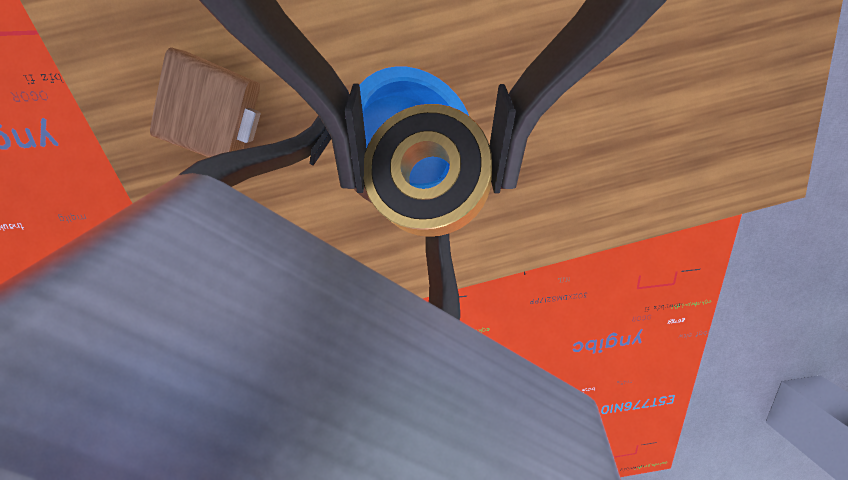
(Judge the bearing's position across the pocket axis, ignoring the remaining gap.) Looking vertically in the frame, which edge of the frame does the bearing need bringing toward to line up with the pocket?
The top edge

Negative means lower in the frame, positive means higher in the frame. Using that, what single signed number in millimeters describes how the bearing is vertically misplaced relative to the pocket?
-22.1 mm

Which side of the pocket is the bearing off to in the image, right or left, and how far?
Right, 0.6 mm

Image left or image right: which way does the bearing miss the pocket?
Image right

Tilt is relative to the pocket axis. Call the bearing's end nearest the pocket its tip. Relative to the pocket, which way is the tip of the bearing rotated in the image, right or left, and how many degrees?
Right, 32 degrees

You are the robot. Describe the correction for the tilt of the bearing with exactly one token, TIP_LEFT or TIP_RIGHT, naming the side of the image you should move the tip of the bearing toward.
TIP_LEFT

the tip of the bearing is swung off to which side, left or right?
right
